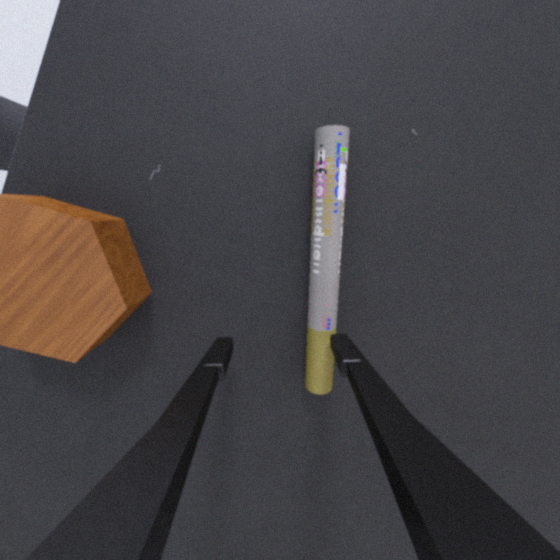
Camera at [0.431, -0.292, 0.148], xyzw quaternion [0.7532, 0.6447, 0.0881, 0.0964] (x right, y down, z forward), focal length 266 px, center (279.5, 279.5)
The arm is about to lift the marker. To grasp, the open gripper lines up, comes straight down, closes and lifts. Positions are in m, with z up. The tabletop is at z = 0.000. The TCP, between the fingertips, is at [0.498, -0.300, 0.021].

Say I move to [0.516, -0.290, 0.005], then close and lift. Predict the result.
It's held firmly, and lifts cleanly.

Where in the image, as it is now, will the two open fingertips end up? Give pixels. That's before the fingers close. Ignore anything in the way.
[260, 355] and [344, 352]

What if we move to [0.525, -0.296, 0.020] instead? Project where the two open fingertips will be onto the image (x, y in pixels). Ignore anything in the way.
[250, 385] and [342, 382]

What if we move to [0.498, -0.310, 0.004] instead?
[221, 331] and [307, 329]
